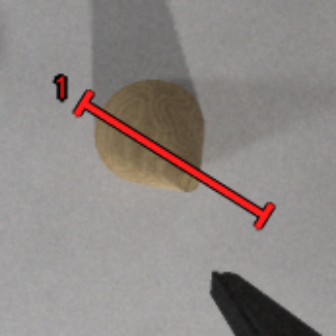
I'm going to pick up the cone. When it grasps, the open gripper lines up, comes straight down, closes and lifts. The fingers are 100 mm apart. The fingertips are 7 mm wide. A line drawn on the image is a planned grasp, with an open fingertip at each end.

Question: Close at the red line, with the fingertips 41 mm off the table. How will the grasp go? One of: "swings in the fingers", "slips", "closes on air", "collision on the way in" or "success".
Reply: success
